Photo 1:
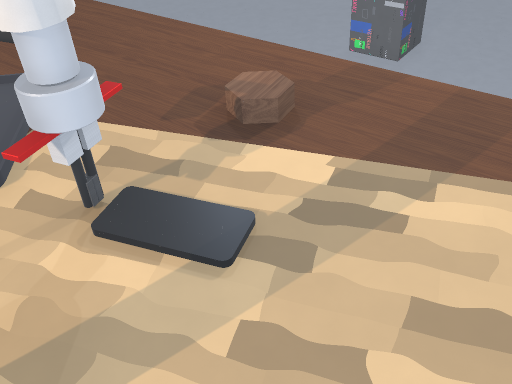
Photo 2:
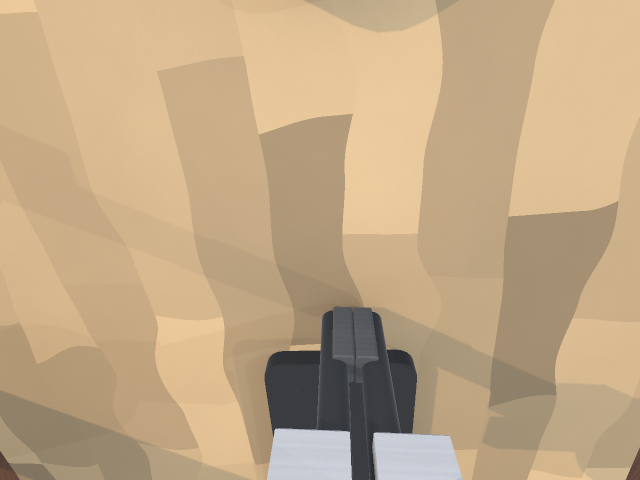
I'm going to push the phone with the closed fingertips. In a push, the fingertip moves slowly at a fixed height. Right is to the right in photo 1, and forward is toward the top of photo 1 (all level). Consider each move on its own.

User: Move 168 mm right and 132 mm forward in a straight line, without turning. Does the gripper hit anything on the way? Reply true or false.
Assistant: true

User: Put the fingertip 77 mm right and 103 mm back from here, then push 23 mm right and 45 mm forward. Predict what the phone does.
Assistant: It slides, and turns counterclockwise by about 20° (seen from above).

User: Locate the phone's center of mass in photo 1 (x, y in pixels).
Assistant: [173, 223]

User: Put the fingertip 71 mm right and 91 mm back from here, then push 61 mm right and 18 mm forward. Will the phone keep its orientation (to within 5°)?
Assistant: No.

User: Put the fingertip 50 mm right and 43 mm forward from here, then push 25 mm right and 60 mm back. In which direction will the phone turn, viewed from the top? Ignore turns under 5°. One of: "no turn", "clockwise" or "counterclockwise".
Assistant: counterclockwise

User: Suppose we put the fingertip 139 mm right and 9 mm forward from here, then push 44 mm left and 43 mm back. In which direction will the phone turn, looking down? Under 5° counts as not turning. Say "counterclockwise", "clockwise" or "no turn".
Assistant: clockwise

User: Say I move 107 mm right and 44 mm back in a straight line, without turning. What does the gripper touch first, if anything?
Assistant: The phone

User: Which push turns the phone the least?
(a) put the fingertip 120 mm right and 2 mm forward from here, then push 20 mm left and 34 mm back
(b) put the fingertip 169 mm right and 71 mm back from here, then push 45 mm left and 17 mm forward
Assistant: (b)

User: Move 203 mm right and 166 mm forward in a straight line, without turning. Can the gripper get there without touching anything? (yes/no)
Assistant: no

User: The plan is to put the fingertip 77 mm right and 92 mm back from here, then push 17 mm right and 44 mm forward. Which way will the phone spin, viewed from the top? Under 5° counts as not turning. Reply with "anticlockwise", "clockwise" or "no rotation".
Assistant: anticlockwise
